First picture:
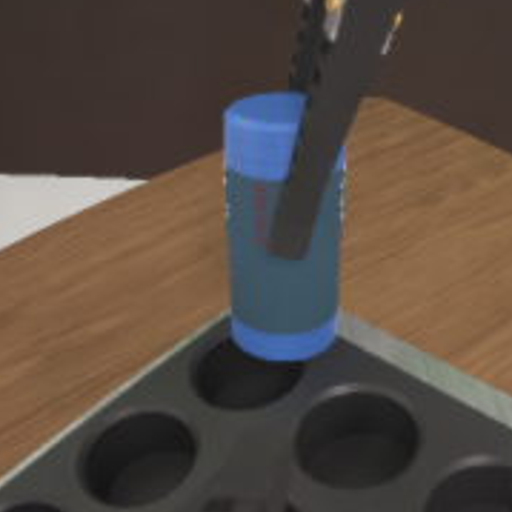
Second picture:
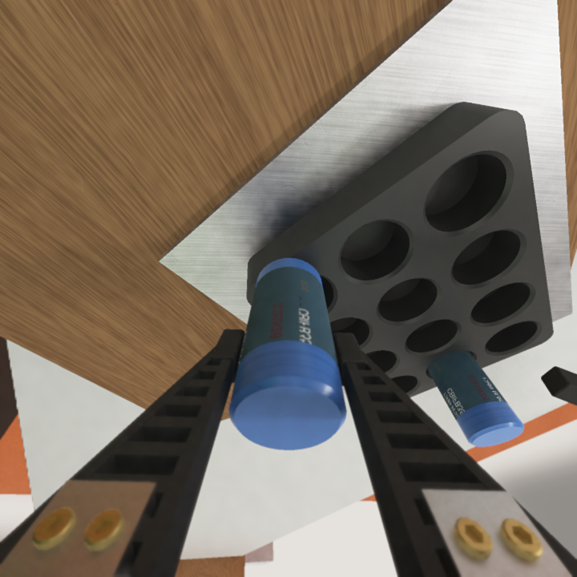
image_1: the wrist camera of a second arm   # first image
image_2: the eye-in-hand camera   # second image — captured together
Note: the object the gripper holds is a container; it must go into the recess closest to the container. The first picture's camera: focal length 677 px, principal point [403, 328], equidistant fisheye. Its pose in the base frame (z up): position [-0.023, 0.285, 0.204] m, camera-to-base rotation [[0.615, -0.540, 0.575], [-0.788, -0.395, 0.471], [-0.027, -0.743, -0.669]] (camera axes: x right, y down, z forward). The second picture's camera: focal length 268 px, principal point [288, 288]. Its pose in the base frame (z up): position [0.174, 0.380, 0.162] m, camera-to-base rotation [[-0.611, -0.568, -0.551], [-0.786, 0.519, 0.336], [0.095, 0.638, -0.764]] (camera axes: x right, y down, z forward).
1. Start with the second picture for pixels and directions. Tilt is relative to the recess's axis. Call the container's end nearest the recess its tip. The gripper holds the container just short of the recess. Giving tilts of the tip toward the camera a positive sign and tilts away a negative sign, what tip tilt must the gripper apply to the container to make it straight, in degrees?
+9°
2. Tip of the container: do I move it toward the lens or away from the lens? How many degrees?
Toward the lens, 9°
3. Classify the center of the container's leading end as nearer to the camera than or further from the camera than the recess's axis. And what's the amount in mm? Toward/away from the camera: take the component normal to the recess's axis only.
Nearer, 16.1 mm
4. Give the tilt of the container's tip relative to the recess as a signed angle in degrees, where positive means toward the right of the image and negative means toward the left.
+4°
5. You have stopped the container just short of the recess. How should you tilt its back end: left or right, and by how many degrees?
Right, 4°
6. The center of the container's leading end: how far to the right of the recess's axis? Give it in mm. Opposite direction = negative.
-7.0
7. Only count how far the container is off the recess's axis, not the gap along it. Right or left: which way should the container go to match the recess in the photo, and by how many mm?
Right, 7.0 mm
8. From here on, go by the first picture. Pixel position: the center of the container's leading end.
[284, 333]
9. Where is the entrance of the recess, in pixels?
[247, 364]
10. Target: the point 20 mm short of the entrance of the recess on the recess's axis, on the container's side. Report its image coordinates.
[236, 322]
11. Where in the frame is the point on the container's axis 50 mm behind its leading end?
[284, 205]
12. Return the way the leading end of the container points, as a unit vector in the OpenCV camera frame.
[-0.09, 0.82, 0.56]
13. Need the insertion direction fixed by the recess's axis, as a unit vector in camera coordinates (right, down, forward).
[0.03, 0.74, 0.67]
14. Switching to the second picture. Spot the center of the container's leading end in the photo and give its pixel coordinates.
[289, 286]
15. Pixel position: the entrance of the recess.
[303, 300]
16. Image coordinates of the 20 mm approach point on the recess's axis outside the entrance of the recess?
[308, 324]
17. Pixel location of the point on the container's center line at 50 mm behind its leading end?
[288, 347]
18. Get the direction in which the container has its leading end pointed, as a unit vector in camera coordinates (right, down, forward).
[0.01, -0.52, 0.85]
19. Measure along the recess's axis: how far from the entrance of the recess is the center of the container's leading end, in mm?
3.1 mm
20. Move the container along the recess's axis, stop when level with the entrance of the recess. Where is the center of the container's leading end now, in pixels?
[288, 282]
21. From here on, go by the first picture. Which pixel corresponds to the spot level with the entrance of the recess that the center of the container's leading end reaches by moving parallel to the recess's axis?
[285, 339]
